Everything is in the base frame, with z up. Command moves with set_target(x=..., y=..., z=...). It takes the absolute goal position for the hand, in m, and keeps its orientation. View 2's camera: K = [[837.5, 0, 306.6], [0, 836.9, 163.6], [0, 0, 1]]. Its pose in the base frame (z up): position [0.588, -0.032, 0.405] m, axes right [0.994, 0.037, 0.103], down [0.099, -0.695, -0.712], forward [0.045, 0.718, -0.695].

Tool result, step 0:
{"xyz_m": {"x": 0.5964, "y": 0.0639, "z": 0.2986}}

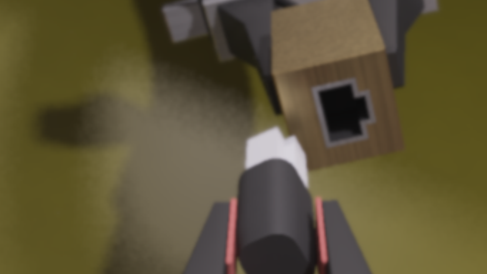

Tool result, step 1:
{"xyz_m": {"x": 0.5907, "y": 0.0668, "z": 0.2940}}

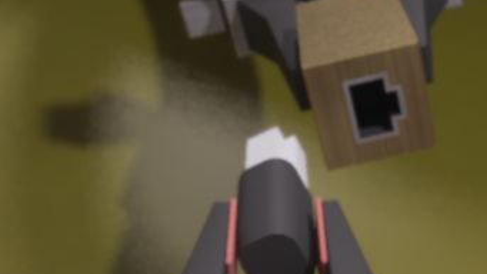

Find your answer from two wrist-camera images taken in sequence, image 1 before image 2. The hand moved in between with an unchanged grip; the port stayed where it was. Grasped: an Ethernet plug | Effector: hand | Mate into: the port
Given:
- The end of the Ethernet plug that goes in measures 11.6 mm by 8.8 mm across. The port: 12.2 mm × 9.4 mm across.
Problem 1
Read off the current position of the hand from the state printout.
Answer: {"x": 0.5907, "y": 0.0668, "z": 0.2940}

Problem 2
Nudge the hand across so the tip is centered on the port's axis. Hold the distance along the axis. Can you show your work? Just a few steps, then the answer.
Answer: Now at {"x": 0.5907, "y": 0.0668, "z": 0.2940}
Move by {"x": 0.0184, "y": 0.0041, "z": 0.0107}
x: 0.5907 + 0.0184 = 0.6091
y: 0.0668 + 0.0041 = 0.0709
z: 0.2940 + 0.0107 = 0.3047
Answer: set_target(x=0.6091, y=0.0709, z=0.3047)
